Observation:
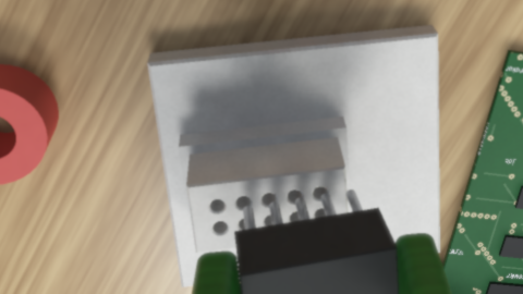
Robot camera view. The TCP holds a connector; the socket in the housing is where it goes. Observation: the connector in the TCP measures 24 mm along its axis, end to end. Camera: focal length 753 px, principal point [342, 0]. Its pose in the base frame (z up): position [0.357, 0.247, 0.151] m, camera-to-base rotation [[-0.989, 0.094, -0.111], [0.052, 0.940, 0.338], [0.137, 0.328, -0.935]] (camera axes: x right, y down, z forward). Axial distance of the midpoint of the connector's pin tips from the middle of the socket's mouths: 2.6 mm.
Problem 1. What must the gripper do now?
Tilt the connector's tail end 3.8° to the left and 3.6° further from the camera, pivoting on its leading end. Shift the connector 5.9 mm to the left. Then slide it straight in.
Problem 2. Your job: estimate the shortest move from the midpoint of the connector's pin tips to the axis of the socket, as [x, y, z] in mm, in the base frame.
[5.9, 0.3, 0.0]
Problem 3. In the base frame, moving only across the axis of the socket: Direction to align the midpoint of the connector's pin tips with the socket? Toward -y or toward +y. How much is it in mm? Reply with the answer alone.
0.3 mm +y
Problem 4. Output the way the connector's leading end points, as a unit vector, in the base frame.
[0.07, 0.06, -1.00]
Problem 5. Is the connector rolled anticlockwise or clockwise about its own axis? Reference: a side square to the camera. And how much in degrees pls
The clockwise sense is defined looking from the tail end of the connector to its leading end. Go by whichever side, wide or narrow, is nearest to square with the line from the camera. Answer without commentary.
9.1° clockwise
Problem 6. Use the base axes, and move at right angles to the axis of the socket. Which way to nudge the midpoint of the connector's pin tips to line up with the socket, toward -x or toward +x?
+x
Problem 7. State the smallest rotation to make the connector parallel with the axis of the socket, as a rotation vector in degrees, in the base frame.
[-4, 4, 0]
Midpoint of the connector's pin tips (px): [301, 213]
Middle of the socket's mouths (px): [270, 210]
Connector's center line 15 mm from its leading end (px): [313, 258]
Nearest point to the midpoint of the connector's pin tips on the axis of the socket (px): [270, 218]
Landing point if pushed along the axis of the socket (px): [299, 205]
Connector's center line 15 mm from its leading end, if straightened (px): [308, 263]
